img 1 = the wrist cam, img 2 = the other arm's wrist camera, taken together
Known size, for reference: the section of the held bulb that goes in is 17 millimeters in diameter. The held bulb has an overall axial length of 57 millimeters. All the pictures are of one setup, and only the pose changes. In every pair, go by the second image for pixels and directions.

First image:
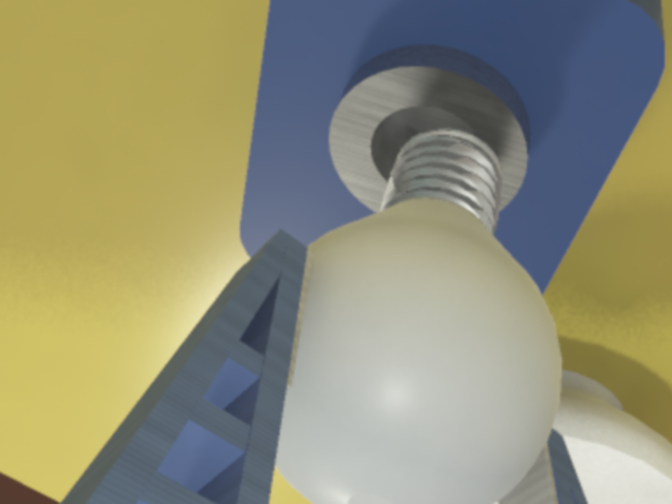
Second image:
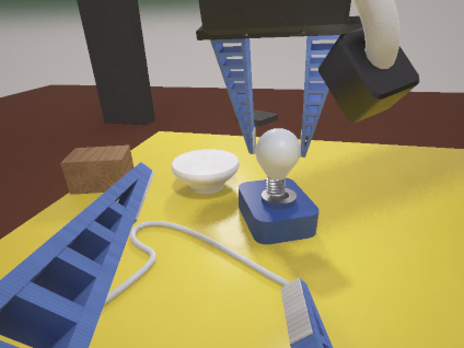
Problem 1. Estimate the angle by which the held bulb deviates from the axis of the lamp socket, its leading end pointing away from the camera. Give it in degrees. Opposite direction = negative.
0

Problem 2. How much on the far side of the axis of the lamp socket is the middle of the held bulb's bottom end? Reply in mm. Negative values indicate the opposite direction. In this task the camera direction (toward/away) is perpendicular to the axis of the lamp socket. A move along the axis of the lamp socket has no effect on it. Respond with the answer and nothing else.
-2.5

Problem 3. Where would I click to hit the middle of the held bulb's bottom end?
(275, 192)

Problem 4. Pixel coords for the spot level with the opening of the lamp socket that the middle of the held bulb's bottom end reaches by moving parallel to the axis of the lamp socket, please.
(275, 196)

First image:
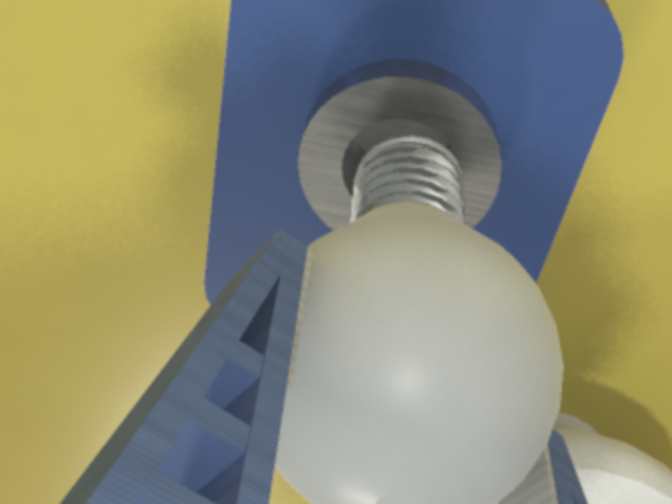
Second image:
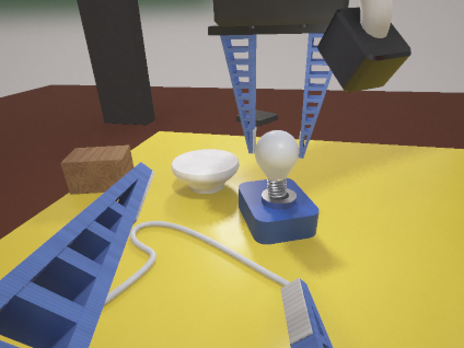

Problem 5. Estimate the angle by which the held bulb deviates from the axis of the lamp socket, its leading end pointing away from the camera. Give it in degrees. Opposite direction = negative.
-4

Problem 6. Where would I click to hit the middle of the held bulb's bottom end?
(277, 194)

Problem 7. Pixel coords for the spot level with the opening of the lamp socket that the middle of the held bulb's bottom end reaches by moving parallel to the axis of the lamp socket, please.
(277, 194)

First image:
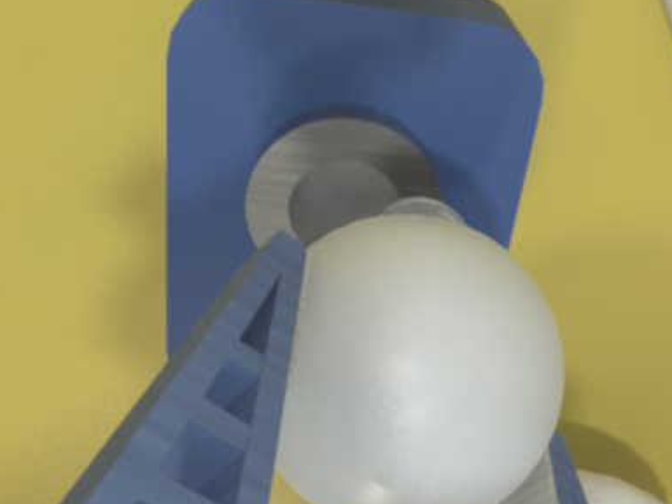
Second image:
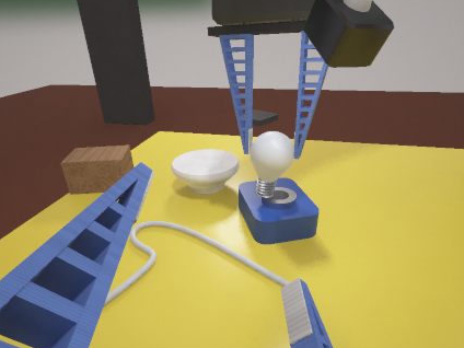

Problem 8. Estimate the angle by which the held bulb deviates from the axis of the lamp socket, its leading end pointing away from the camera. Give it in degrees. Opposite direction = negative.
1

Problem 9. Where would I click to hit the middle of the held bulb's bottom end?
(264, 193)

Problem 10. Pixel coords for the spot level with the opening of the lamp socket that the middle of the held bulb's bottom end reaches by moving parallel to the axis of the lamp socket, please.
(264, 194)

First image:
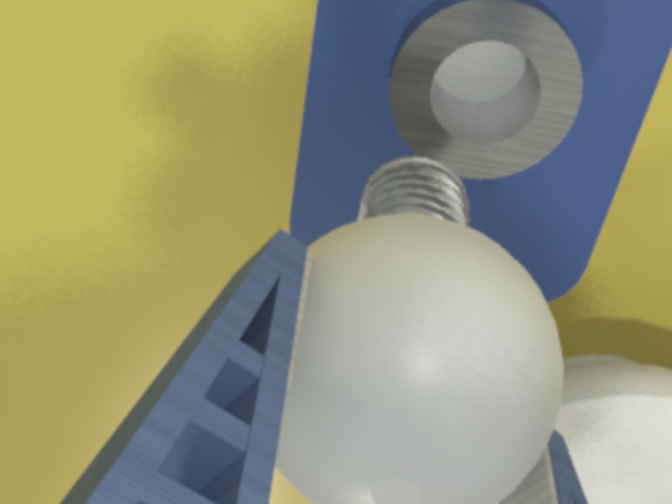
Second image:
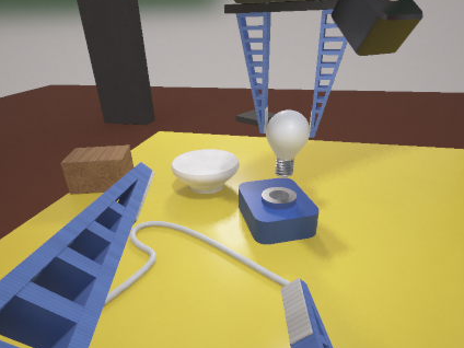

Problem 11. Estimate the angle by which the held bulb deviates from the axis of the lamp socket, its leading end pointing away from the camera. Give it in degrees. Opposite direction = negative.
-2

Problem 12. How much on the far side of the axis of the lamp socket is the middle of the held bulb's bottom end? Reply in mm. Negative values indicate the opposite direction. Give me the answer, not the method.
16.1

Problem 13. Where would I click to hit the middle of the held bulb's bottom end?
(283, 173)

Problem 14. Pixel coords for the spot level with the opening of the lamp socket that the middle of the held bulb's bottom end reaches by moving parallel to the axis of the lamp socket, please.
(283, 187)

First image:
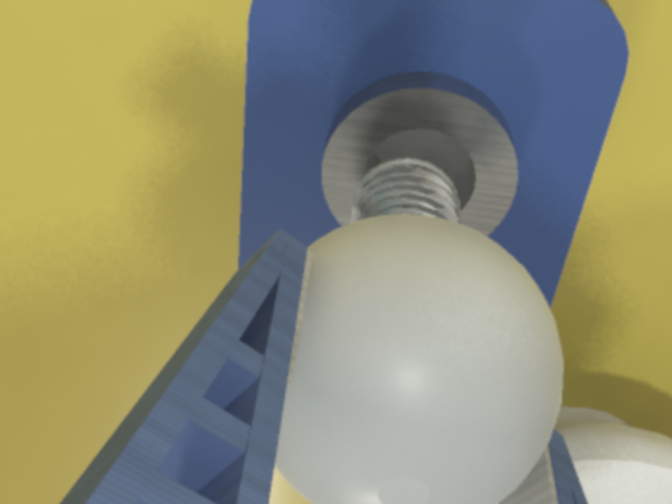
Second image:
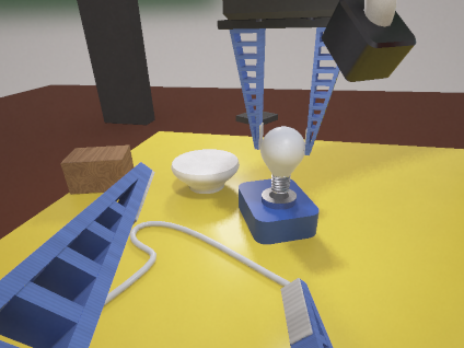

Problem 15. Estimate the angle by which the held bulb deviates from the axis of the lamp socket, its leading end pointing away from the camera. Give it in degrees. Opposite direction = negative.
0

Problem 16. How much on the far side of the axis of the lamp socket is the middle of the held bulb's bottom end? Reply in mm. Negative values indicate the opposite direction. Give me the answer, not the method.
2.7

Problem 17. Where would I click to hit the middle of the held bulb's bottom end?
(280, 189)

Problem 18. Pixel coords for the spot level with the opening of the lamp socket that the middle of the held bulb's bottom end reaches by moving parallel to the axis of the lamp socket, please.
(280, 193)
